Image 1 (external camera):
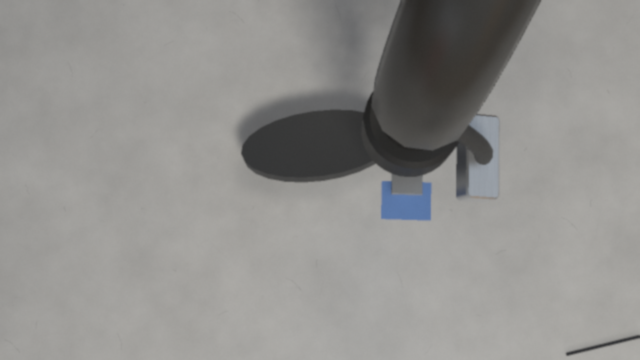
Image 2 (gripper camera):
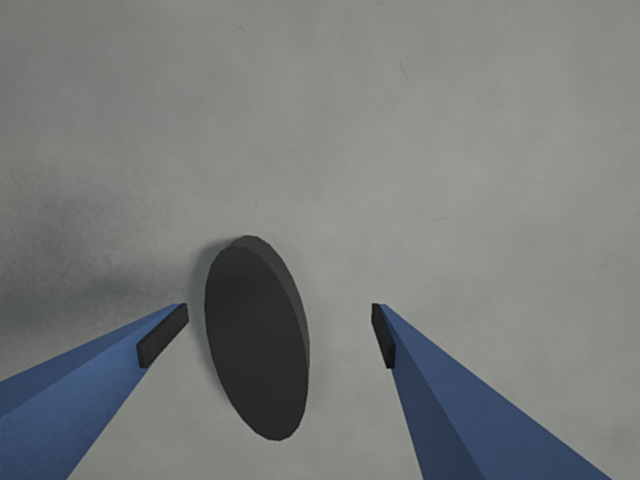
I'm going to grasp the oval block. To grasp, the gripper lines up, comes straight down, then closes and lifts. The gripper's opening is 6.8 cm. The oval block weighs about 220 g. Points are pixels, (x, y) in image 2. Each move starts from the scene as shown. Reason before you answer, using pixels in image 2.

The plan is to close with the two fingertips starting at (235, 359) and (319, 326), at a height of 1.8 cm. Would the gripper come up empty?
Way in: a finger hits the oval block at (231, 376).
Answer: Yes

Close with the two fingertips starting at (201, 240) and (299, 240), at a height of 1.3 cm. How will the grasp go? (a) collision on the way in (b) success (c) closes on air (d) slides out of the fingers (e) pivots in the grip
Way in: clear.
The fingers overlap it by 2.0 cm from their tips.
They meet a corner or a slope.
That's too steep for friction to hold.
Answer: d
